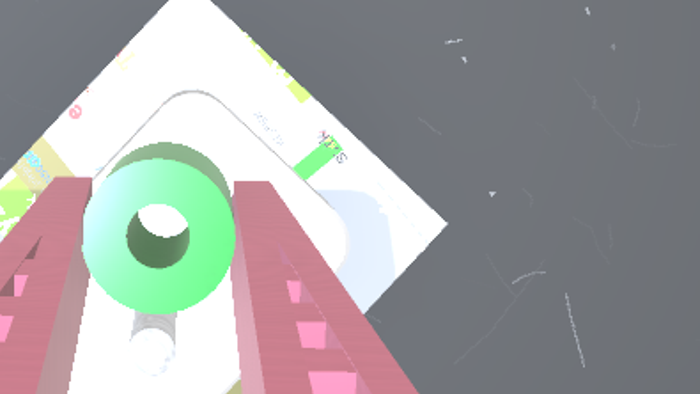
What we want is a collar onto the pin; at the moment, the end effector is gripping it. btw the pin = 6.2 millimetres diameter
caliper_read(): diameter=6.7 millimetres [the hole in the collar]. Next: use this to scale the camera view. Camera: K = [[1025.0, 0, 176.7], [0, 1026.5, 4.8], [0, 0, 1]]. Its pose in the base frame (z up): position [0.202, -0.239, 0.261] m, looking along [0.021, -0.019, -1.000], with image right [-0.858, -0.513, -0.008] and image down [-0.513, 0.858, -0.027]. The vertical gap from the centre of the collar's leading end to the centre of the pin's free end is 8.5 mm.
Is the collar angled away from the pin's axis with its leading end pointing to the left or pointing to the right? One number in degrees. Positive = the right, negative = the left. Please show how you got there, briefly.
Leading end at [165, 208]
10 mm back along its center line: [161, 224]
If it were straight, that would be at [164, 224]
The difference has a component of 2.7 px to the left
At about 9.09 px/mm, that's 2.7 / 9.09 = 0.3 mm
Its back end leans asin(0.3 / 10) = 2° that way, so its leading end points to the right
Answer: 2
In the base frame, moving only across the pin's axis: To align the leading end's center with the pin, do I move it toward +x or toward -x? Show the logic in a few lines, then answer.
Move to the right ≈ -2.0 mm, along [-0.86, -0.51, 0.00]
Move toward the bottom of the picture ≈ 20.0 mm, along [-0.51, 0.86, 0.00]
x: -2.0 × -0.86 + 20.0 × -0.51 = -8.5 mm
Answer: -x
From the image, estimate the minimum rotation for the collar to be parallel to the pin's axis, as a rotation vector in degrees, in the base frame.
[1, -1, 0]
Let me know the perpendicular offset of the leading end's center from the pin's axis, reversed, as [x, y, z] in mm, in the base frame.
[-8.6, 18.2, 0.0]
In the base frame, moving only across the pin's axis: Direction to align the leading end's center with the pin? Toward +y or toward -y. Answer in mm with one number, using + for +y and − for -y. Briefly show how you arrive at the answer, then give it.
Move to the right ≈ -2.0 mm, along [-0.86, -0.51, 0.00]
Move toward the bottom of the picture ≈ 20.0 mm, along [-0.51, 0.86, 0.00]
y: -2.0 × -0.51 + 20.0 × 0.86 = 18.2 mm
Answer: 18.2
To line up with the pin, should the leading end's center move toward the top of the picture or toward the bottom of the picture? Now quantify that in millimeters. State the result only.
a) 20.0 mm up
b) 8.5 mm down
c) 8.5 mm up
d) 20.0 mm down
d
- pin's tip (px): [151, 355]
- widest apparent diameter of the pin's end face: 29 px
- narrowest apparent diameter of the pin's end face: 28 px
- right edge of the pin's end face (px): [165, 355]
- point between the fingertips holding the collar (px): [161, 225]
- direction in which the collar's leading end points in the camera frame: [0.04, 0.02, 1.00]
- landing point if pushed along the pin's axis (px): [167, 197]
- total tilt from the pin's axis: 2°
